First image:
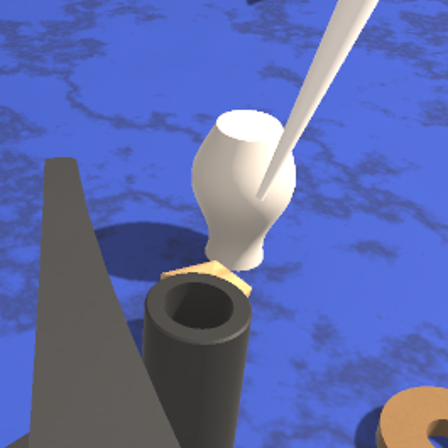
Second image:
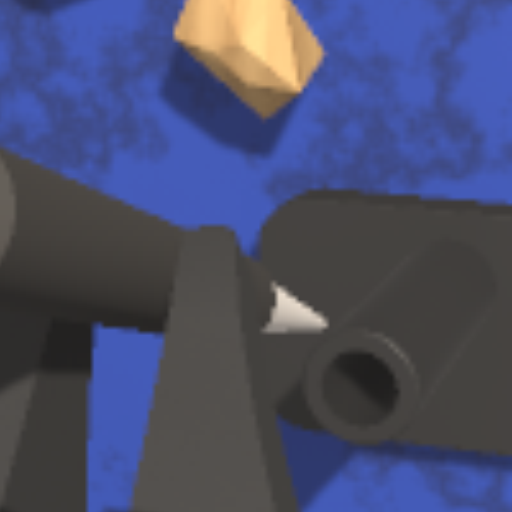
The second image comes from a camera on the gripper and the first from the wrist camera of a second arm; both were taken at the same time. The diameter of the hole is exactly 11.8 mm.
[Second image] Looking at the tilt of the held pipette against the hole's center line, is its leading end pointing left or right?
Left
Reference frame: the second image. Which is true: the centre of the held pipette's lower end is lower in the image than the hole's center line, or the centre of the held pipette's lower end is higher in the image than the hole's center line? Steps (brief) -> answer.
Leading end at x=321, y=324, hole at x=359, y=389
Gap along the axis ≈ 14.8 mm
Pushed straight in, it lands at x=353, y=294
Its miss has a component of 94.7 px up in the image
Scale that way ≈ 6.57 px/mm
Offset = 94.7 / 6.57 = 14.4 mm
Answer: Higher
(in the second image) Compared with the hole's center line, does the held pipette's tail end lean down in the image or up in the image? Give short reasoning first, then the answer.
Leading end at x=321, y=324
50 mm back along its center line: x=233, y=299
If it were straight, that would be at x=169, y=464
The difference has a component of 160.2 px up in the image
At about 9.43 px/mm, that's 160.2 / 9.43 = 17.0 mm
Its tail end leans asin(17.0 / 50) = 20° that way, so its leading end points down in the image
Answer: Up
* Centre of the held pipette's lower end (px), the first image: x=259, y=198
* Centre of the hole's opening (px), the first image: x=198, y=304
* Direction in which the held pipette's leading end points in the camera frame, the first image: [-0.36, 0.86, 0.36]
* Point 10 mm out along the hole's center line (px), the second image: x=338, y=412
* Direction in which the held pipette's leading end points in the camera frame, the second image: [0.03, 0.13, 0.99]
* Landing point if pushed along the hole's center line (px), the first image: x=250, y=267
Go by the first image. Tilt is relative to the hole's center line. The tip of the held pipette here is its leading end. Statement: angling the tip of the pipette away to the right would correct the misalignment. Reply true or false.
true
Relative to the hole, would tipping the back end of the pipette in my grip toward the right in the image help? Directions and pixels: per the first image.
No
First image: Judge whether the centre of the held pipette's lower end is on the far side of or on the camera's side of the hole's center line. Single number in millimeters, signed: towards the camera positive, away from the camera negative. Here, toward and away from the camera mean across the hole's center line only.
-12.0
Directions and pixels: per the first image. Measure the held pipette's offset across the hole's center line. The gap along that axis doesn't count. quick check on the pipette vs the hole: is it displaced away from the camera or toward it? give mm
away from the camera, 12.0 mm
